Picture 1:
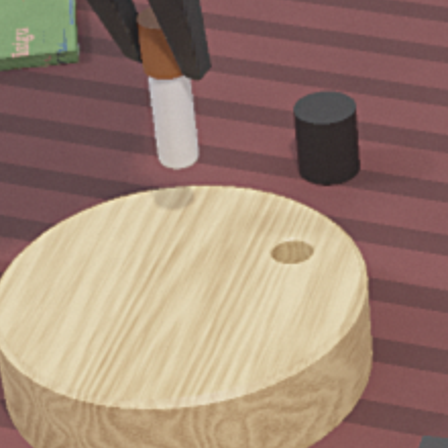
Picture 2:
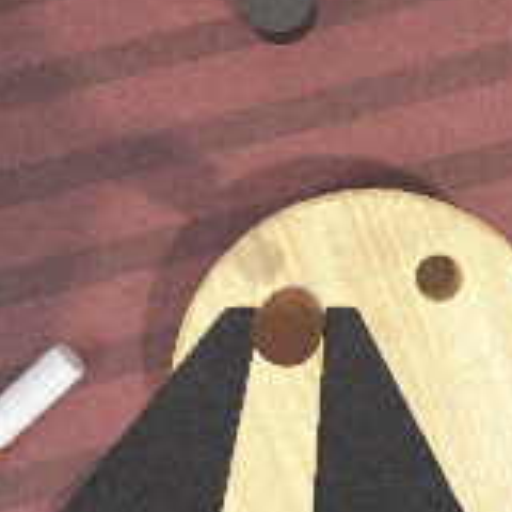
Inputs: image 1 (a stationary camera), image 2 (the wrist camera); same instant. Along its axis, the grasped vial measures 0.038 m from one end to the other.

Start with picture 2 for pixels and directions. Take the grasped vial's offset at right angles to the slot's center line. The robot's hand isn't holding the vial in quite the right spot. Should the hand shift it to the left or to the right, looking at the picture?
It should shift it to the right.
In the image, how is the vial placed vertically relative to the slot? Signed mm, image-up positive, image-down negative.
-3.6 mm
